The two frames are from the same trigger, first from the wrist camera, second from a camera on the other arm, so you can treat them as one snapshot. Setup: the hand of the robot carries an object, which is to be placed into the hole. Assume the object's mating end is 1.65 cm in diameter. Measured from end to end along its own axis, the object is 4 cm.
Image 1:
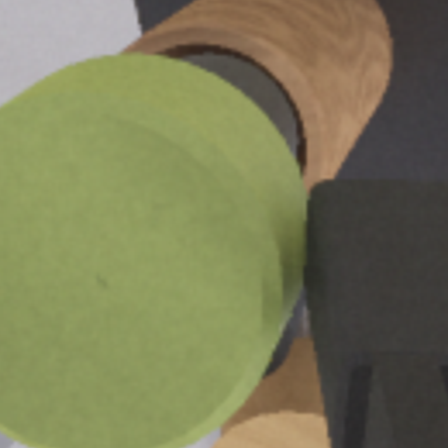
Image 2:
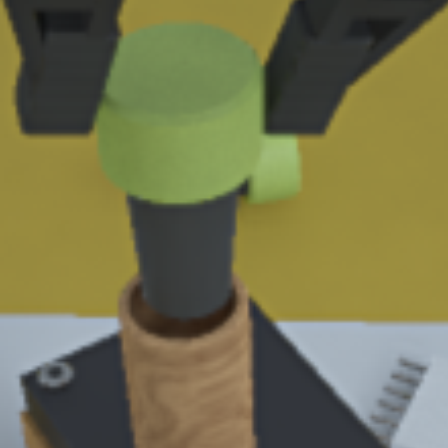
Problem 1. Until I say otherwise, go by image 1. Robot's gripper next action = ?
Shift the object 1.1 mm left and 1.1 mm toward the bottom of the picture. Then push it straight in.
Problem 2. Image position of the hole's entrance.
(201, 148)
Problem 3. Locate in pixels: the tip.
(211, 139)
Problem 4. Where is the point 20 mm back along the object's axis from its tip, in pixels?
(157, 203)
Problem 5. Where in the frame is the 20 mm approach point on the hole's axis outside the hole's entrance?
(139, 211)
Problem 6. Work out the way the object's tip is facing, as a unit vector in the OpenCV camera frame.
[0.25, -0.27, 0.93]
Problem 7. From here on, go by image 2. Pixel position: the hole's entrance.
(182, 300)
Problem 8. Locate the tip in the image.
(186, 287)
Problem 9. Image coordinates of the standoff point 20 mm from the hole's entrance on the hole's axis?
(174, 199)
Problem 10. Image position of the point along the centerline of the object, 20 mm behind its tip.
(181, 184)
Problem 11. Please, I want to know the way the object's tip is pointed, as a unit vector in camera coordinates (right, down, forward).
[0.07, 0.61, 0.79]
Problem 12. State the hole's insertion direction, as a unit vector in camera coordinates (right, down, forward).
[0.09, 0.61, 0.79]
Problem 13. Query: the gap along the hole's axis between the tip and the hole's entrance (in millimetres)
1.4
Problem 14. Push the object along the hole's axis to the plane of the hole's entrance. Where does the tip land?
(187, 294)
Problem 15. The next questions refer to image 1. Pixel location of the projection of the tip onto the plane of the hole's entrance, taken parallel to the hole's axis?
(215, 135)
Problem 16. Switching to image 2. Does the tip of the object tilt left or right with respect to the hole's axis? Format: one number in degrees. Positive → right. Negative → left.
-1.4
